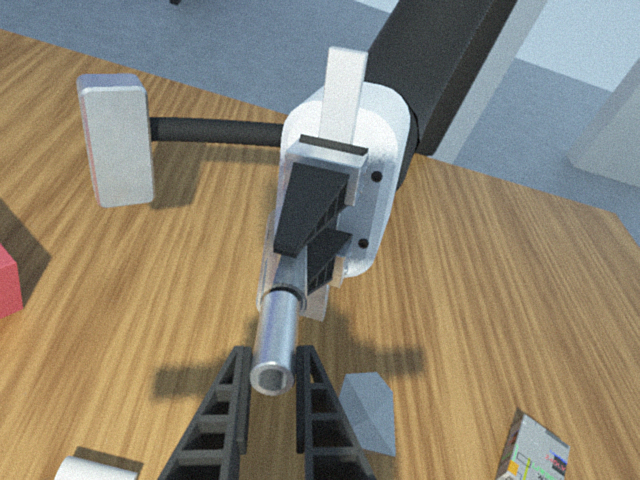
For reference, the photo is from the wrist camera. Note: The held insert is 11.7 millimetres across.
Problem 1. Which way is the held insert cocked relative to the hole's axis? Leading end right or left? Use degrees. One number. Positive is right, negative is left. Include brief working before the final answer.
Leading end at (280, 306)
20 mm back along its center line: (275, 352)
If it were straight, that would be at (276, 354)
The difference has a component of 1.8 px left
At about 3.71 px/mm, that's 1.8 / 3.71 = 0.5 mm
Its tail end leans asin(0.5 / 20) = 1° that way, so its leading end points right
Answer: 1
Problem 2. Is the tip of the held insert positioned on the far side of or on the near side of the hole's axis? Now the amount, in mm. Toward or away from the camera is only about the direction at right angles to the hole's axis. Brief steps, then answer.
Leading end at (280, 306), hole at (281, 303)
Gap along the axis ≈ 5.5 mm
Pushed straight in, it lands at (281, 295)
Its miss has a component of 8.3 px to the near side
Scale that way ≈ 2.46 px/mm
Offset = 8.3 / 2.46 = 3.4 mm
Answer: 3.4 mm to the near side
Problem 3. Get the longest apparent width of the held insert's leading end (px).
38
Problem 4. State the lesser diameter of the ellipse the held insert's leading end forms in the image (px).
30
